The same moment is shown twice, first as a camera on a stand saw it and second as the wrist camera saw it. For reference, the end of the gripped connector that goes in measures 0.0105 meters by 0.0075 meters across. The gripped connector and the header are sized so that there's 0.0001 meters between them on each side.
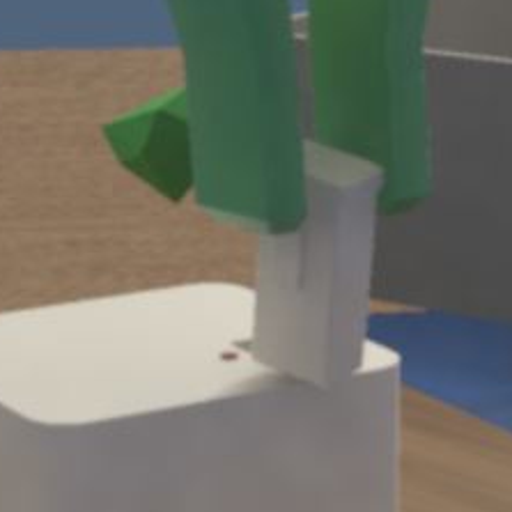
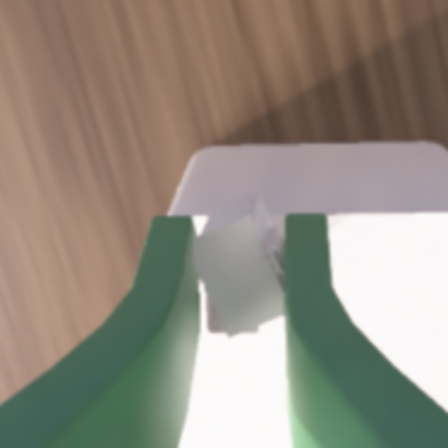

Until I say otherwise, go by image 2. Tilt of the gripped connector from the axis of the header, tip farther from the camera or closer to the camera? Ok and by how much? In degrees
10.8° farther
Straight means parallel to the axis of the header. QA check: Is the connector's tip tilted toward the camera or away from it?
The tip is tilted 10.8° away from the camera.
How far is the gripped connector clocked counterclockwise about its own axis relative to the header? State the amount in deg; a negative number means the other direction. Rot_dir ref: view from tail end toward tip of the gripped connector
+22.2
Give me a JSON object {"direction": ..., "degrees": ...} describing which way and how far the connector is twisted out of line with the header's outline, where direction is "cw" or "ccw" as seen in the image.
{"direction": "ccw", "degrees": 22.2}
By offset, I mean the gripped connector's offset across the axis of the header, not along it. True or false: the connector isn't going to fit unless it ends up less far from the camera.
False
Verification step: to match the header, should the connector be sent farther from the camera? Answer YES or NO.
YES
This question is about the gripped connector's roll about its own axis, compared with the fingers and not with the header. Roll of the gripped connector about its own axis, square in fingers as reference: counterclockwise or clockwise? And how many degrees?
22.7° counterclockwise
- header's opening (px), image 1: (280, 348)
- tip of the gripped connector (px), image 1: (306, 364)
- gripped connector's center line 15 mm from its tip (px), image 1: (315, 240)
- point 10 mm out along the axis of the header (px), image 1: (279, 264)
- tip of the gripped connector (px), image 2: (248, 234)
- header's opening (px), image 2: (231, 299)
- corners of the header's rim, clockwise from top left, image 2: (202, 265), (257, 264), (260, 333), (206, 334)
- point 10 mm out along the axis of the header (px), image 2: (225, 333)
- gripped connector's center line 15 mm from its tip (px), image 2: (242, 259)
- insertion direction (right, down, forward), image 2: [0.06, -0.28, 0.96]
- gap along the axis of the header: 1 mm
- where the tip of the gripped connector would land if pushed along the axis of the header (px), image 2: (249, 230)
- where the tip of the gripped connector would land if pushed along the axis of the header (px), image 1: (306, 375)
